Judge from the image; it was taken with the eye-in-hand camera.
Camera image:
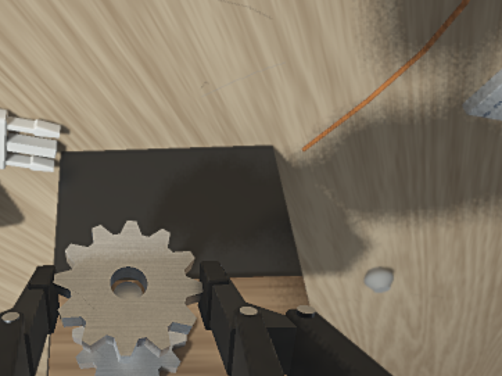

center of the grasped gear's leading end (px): (127, 293)
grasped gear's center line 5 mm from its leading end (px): (128, 287)
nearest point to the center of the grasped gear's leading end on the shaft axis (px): (127, 292)
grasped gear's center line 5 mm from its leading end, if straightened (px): (127, 287)
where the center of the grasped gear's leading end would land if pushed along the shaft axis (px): (127, 295)
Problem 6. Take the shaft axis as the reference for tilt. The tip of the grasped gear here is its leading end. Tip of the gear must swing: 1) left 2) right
2
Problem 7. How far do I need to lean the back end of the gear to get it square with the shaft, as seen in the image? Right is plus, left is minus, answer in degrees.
-4°
